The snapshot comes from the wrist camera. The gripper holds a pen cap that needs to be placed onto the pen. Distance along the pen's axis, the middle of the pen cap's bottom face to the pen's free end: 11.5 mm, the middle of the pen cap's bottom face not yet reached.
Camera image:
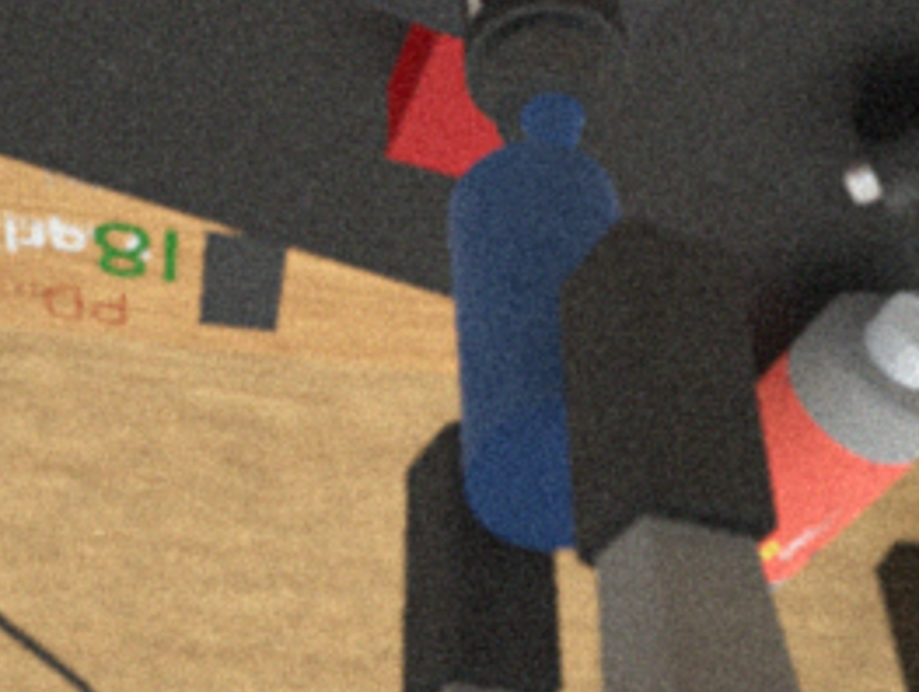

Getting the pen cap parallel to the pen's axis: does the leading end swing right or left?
Right
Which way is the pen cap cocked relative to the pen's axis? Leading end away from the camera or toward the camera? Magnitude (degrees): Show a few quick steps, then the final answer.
If it were straight, the pen cap would be seen about 43° from end-on
It's seen about 34° from end-on
Its back end leans 43 - 34 = 9° toward the camera, so its leading end points away from the camera
Answer: 9° away
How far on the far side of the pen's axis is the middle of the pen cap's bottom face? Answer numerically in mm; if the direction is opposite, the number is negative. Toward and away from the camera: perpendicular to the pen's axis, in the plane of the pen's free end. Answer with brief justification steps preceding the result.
Leading end at (532, 212), pen at (555, 148)
Gap along the axis ≈ 11.5 mm
Pushed straight on, it lands at (527, 136)
Its miss has a component of 14.4 px toward the camera
Scale that way ≈ 7.32 px/mm
Offset = 14.4 / 7.32 = 2.0 mm
Answer: -2.0
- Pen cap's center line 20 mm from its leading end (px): (552, 339)
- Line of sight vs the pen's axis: 41°
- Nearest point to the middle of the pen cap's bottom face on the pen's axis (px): (562, 224)
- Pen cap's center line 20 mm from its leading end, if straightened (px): (544, 366)
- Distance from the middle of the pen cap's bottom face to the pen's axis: 3.5 mm
